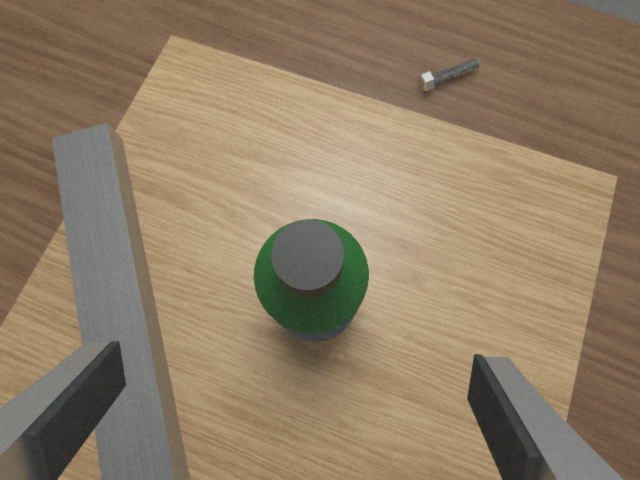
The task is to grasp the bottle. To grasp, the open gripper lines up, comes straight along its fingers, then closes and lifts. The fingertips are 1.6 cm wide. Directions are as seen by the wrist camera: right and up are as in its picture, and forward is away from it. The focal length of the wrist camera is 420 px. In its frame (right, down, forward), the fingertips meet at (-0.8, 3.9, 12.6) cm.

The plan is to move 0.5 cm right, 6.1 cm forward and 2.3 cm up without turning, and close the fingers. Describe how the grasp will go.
It's held firmly, and lifts cleanly.

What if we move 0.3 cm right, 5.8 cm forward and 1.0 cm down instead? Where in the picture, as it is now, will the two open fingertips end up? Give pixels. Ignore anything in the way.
(192, 347) and (429, 356)

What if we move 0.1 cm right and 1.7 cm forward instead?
(151, 348) and (456, 359)

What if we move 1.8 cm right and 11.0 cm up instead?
(181, 1) and (529, 5)

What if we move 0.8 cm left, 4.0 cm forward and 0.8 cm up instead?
(151, 313) and (412, 322)

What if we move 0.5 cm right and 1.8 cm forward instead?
(163, 347) and (466, 359)

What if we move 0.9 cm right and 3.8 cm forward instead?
(190, 334) and (456, 344)

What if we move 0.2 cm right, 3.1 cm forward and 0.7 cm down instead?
(167, 356) and (445, 367)
